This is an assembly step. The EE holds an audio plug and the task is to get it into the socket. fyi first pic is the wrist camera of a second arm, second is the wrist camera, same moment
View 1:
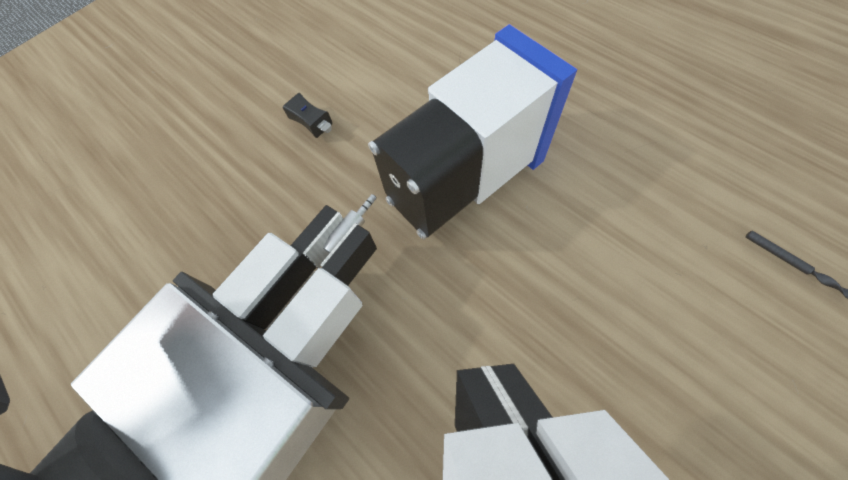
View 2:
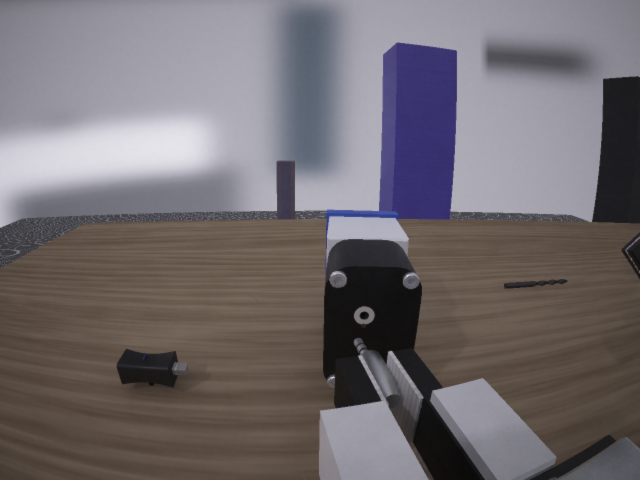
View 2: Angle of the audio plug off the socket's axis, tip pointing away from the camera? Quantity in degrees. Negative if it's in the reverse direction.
-2
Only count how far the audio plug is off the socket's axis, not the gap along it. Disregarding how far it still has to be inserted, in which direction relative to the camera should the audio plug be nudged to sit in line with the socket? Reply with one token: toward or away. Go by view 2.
toward
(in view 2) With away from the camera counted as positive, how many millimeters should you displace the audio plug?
-4.5 mm
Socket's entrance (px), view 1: (394, 180)
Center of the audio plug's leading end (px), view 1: (374, 195)
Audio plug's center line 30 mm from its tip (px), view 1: (337, 240)
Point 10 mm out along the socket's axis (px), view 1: (379, 192)
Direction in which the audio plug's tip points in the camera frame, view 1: [0.57, -0.77, 0.29]
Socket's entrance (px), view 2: (364, 315)
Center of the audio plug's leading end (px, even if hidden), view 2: (357, 340)
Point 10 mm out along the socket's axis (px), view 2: (365, 327)
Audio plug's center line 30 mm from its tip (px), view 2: (384, 388)
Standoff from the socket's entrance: 12.0 mm
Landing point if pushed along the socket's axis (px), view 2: (356, 325)
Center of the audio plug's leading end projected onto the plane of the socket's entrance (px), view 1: (392, 182)
